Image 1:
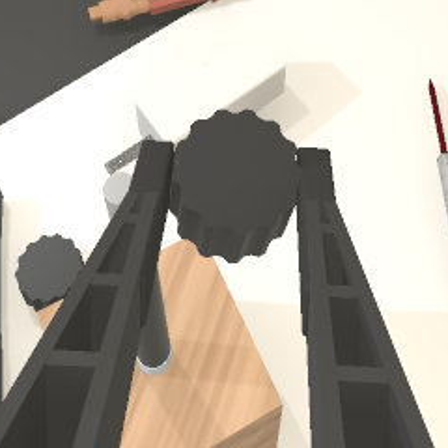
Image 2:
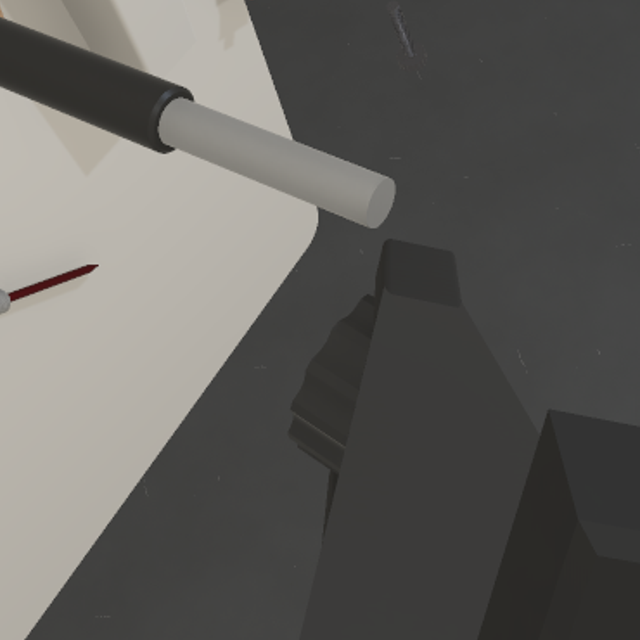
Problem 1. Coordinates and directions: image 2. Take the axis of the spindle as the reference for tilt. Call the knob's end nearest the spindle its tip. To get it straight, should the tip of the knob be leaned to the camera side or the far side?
Lean it 2° to the far side.
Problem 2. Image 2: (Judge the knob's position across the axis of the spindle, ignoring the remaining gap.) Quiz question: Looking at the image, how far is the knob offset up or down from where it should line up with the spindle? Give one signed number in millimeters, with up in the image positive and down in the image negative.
-22 mm
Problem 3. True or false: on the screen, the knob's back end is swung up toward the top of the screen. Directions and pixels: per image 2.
False
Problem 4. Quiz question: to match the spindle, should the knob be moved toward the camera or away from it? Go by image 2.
Toward it
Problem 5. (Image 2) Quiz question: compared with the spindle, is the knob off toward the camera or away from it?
Away from it
